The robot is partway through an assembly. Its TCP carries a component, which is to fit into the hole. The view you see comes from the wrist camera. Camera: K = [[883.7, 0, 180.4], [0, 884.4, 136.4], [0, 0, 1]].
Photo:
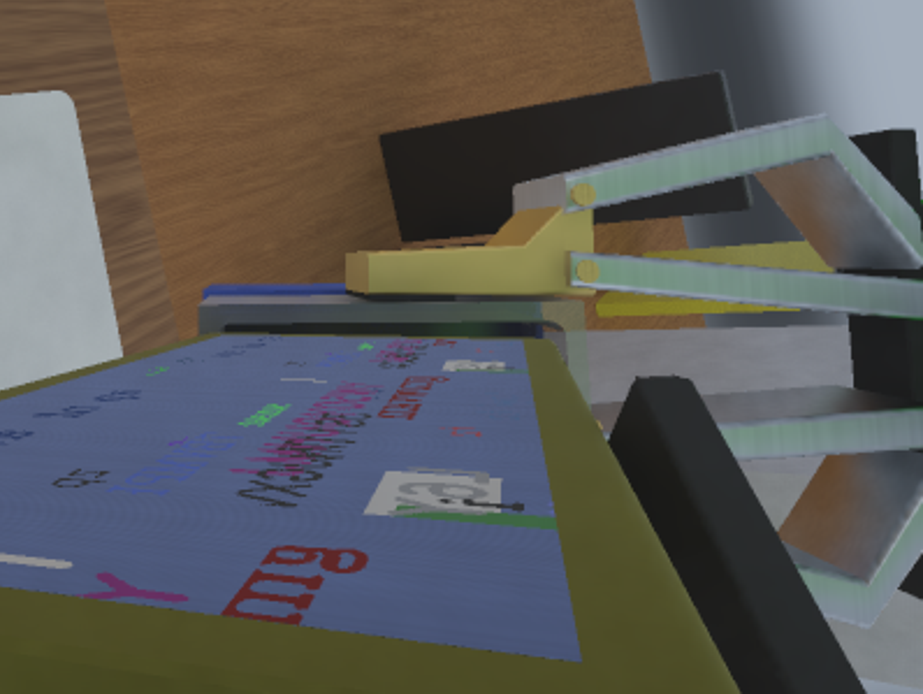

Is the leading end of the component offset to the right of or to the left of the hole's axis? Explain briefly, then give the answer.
Tip at [370, 365], hole at [389, 358]
Gap along the axis ≈ 8.8 mm
Pushed straight in, it lands at [365, 359]
Its miss has a component of 24.4 px to the left
Scale that way ≈ 5.22 px/mm
Offset = 24.4 / 5.22 = 4.7 mm
Final answer: Left

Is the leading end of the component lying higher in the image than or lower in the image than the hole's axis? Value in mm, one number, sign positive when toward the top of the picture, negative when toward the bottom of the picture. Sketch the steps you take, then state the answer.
Tip at [370, 365], hole at [389, 358]
Gap along the axis ≈ 8.8 mm
Pushed straight in, it lands at [365, 359]
Its miss has a component of 1.8 px toward the bottom of the picture
Scale that way ≈ 5.27 px/mm
Offset = 1.8 / 5.27 = 0.3 mm
Final answer: -0.3

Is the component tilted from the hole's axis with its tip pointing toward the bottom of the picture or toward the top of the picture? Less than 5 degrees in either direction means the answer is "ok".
ok

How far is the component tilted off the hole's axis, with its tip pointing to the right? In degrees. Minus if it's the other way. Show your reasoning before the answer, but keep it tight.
Tip at [370, 365]
50 mm back along its center line: [316, 410]
If it were straight, that would be at [413, 415]
The difference has a component of 96.6 px to the left
At about 7.77 px/mm, that's 96.6 / 7.77 = 12.4 mm
Its rear end leans asin(12.4 / 50) = 14° that way, so its tip points to the right
Final answer: 14

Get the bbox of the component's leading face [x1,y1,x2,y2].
[207, 334, 557, 401]

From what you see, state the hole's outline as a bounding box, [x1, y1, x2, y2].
[217, 321, 570, 394]

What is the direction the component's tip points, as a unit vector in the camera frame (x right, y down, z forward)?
[0.34, 0.12, 0.93]

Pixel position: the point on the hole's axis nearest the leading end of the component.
[395, 363]
